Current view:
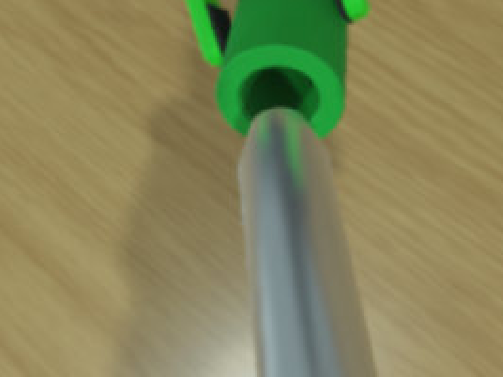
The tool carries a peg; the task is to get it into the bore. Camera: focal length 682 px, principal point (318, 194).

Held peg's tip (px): (278, 130)
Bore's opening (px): (280, 101)
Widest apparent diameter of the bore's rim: 79 px
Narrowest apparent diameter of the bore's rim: 62 px
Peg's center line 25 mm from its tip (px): (292, 216)
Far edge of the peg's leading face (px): (275, 152)
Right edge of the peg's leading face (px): (307, 131)
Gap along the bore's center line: 16.3 mm
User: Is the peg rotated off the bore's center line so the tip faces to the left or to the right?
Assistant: Left
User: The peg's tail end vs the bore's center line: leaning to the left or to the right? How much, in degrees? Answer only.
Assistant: 11° right
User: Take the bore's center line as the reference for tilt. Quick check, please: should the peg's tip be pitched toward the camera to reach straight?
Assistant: Yes
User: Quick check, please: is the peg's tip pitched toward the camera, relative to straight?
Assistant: No
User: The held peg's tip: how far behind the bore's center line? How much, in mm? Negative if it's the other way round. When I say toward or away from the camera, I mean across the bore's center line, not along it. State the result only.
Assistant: -5.0
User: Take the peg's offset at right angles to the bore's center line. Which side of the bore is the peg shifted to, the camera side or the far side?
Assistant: The camera side, 5.0 mm.
